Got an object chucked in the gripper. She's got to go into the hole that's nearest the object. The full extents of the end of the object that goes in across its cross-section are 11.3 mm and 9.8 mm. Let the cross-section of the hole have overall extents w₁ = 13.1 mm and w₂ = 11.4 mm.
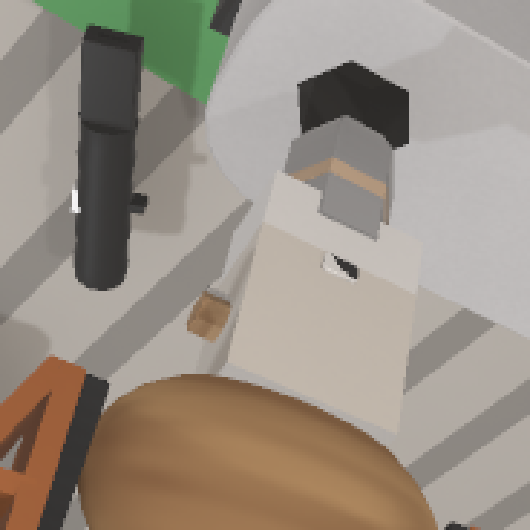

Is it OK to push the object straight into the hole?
Yes. It's lined up and straight, so push it straight in.
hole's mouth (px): [354, 114]
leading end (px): [347, 147]
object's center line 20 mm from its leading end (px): [320, 279]
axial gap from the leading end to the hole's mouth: 6 mm
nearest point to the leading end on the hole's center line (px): [347, 147]
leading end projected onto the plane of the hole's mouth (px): [354, 114]
